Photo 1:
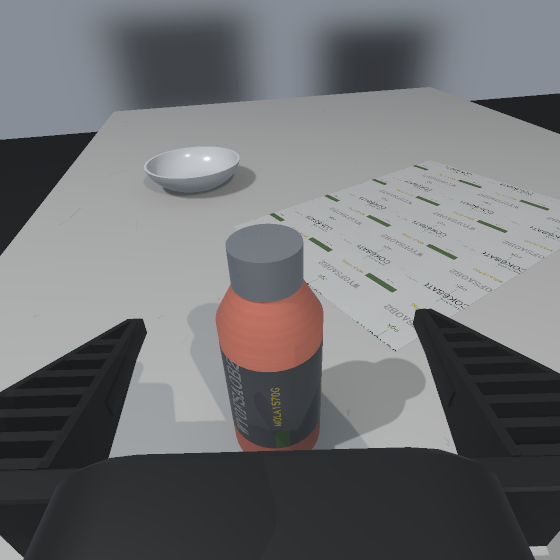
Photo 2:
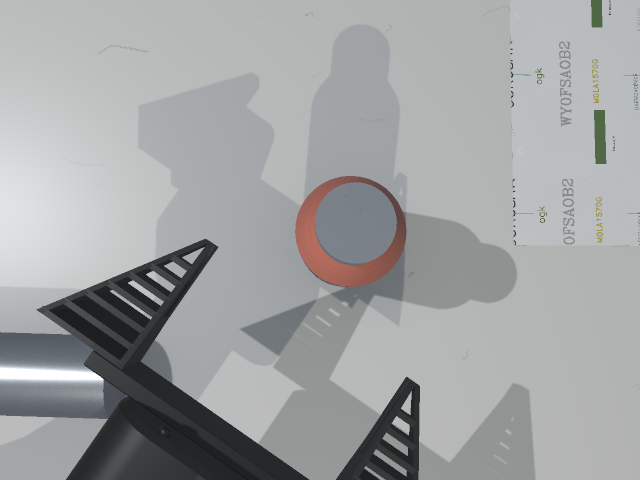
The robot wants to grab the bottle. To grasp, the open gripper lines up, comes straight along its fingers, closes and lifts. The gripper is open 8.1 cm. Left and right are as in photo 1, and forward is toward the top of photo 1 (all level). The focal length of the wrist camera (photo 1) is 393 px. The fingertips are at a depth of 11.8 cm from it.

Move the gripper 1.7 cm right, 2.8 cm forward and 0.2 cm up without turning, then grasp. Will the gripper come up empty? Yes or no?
Yes

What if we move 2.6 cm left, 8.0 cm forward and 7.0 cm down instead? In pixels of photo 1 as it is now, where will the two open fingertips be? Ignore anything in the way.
(168, 324) and (309, 319)
